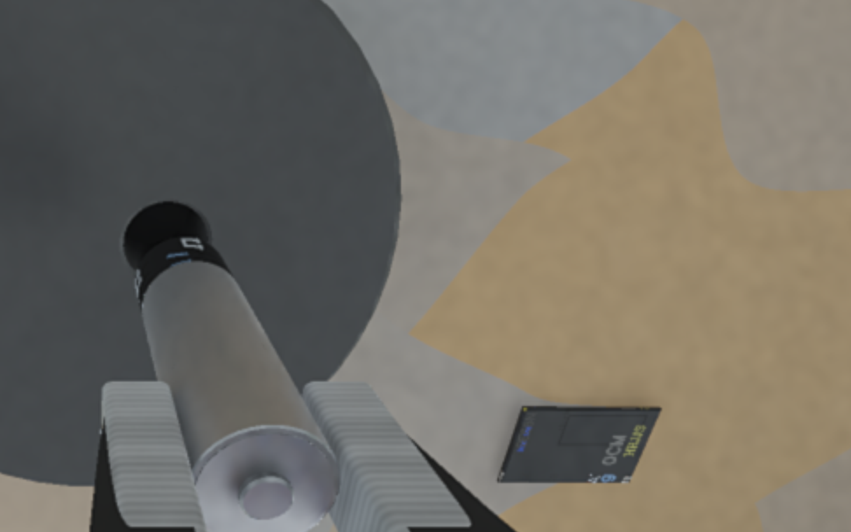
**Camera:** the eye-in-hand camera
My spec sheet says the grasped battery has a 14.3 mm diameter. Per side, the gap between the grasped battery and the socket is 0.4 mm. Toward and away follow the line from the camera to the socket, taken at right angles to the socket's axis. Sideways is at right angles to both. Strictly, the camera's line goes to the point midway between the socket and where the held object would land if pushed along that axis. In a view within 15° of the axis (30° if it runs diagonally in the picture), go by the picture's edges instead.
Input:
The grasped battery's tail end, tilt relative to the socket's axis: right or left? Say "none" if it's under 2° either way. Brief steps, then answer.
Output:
Tip at (180, 279)
50 mm back along its center line: (263, 491)
If it were straight, that would be at (261, 491)
The difference has a component of 2.4 px right
At about 11.0 px/mm, that's 2.4 / 11.0 = 0.2 mm
Its tail end leans asin(0.2 / 50) = 0° that way
Answer: none
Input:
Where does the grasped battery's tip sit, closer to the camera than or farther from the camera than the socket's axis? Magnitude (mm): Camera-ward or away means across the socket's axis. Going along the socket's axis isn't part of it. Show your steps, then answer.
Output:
Tip at (180, 279), socket at (165, 243)
Gap along the axis ≈ 16.6 mm
Pushed straight in, it lands at (166, 242)
Its miss has a component of 0.6 px closer to the camera
Scale that way ≈ 5.23 px/mm
Offset = 0.6 / 5.23 = 0.1 mm
Answer: Closer, 0.1 mm
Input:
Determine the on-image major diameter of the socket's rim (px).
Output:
86 px
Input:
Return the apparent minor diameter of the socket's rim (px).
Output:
79 px
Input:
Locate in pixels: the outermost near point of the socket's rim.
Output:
(151, 205)
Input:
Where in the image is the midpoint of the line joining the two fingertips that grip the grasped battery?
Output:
(232, 413)
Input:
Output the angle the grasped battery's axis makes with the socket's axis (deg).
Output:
0°
